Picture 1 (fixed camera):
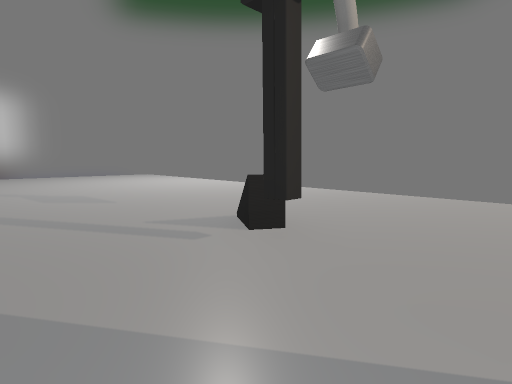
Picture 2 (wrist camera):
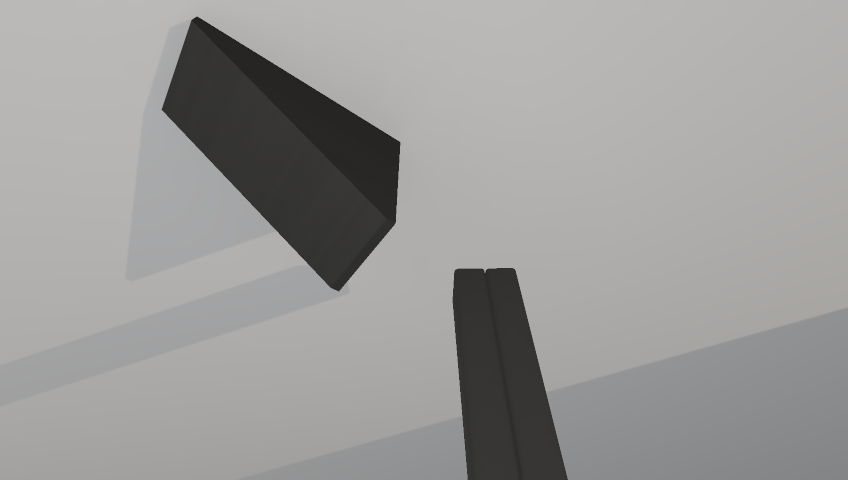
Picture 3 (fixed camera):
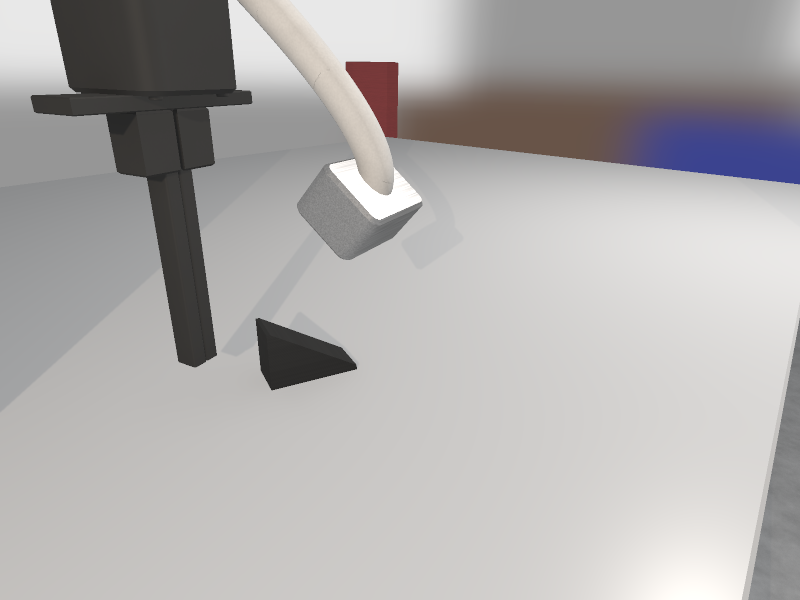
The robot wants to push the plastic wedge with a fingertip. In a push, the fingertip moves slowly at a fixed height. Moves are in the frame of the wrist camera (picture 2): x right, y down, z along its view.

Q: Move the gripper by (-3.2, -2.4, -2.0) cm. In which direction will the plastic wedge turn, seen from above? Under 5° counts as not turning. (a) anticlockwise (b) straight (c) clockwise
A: a
